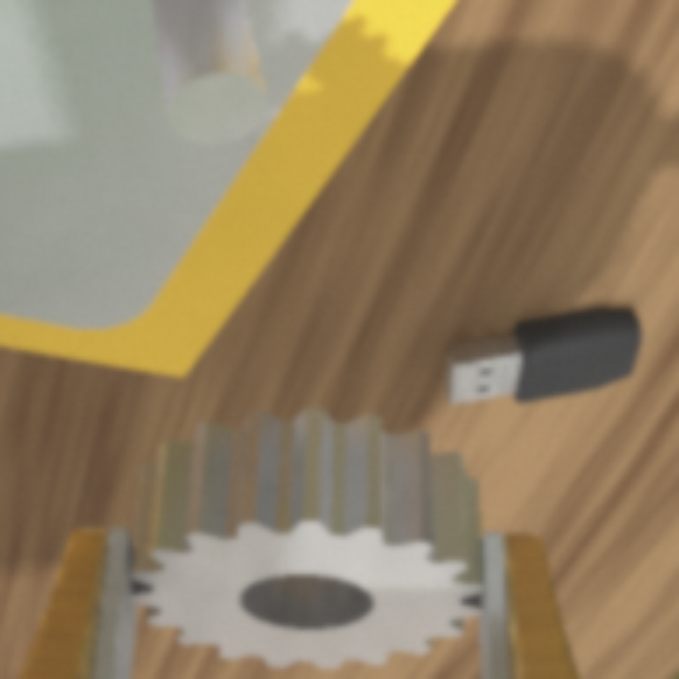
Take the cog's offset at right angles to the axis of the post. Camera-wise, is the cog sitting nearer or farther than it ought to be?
farther
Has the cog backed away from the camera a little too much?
Yes
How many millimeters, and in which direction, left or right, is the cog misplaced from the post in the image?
1.1 mm, right
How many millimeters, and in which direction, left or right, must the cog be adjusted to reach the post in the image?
1.1 mm, left
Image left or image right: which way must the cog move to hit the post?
Image left
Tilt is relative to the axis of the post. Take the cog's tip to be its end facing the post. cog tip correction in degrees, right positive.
-12.1
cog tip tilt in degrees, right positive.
12.1
